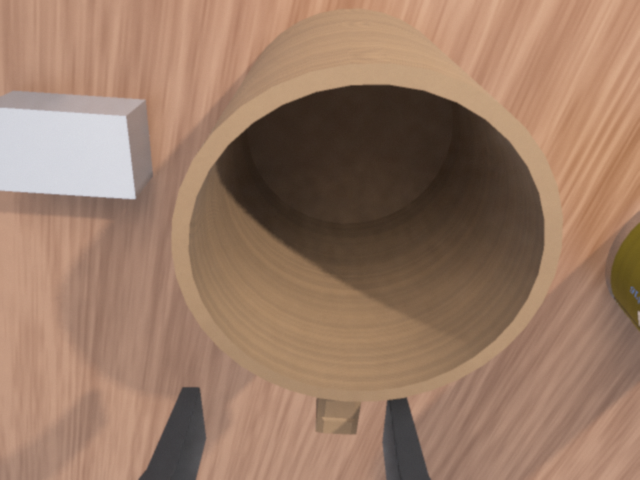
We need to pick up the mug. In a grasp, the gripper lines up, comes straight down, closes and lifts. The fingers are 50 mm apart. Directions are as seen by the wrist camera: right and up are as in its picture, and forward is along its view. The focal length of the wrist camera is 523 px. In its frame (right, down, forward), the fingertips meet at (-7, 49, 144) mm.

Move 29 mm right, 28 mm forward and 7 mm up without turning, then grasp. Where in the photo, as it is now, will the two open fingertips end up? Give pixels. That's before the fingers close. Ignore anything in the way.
(310, 366) and (462, 369)

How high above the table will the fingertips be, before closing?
54 mm

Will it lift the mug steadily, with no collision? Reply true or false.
true
